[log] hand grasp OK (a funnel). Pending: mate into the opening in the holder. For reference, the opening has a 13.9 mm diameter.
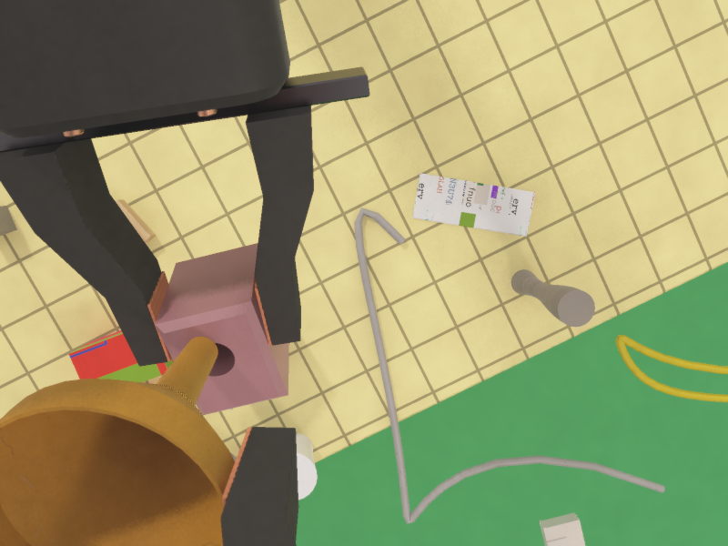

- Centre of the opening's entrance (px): [213, 359]
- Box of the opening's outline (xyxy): [191, 342, 235, 376]
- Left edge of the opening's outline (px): [191, 356]
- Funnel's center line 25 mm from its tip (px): [176, 392]
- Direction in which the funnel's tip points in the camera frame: [0.03, -0.35, 0.94]
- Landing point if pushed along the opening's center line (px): [202, 348]
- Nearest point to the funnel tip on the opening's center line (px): [212, 362]
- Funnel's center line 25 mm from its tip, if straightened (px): [190, 406]
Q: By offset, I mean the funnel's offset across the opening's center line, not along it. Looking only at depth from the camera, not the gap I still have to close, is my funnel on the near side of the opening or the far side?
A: It's on the near side.
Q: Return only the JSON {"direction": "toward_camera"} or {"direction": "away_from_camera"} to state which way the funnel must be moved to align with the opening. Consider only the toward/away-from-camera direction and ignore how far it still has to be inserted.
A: {"direction": "away_from_camera"}
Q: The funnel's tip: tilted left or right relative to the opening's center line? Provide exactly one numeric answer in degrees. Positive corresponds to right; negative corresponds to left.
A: 10
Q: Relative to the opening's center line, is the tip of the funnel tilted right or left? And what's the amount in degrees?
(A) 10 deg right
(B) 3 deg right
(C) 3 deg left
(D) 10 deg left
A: A
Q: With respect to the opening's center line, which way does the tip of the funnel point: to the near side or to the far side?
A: Far side
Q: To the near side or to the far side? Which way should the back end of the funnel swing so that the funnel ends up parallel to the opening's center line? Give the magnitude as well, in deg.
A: 9 deg to the far side
